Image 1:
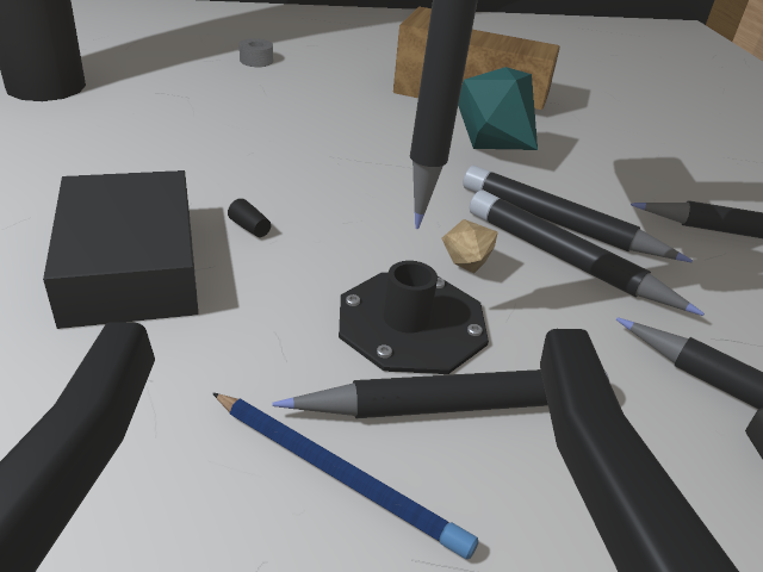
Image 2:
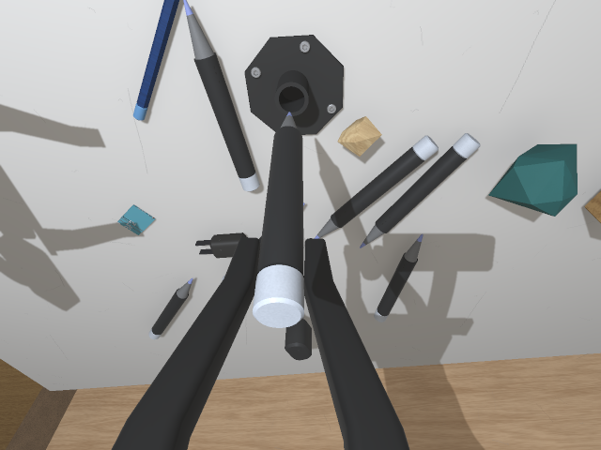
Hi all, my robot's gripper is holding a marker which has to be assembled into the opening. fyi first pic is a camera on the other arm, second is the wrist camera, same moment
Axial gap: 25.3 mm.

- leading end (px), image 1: [417, 228]
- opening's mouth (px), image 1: [412, 274]
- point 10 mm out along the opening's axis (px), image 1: [415, 257]
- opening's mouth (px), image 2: [291, 99]
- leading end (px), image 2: [289, 113]
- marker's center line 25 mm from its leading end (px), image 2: [288, 132]
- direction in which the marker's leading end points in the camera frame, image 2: [0.00, -0.67, 0.74]
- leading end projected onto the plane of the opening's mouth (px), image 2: [291, 98]
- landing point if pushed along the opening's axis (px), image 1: [410, 274]

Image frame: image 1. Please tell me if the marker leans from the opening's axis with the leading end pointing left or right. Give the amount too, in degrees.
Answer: 1 degree left

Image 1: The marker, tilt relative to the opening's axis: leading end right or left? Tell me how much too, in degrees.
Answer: 1 degree left

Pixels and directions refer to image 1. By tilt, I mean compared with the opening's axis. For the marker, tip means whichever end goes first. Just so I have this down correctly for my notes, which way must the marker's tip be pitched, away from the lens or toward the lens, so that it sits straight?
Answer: Away

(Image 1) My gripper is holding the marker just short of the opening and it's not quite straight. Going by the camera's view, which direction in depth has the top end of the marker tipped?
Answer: Away from the camera

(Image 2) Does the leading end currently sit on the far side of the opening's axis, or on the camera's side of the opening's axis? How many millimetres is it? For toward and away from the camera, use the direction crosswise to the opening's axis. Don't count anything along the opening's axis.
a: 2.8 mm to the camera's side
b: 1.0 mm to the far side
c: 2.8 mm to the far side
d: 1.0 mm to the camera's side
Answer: d
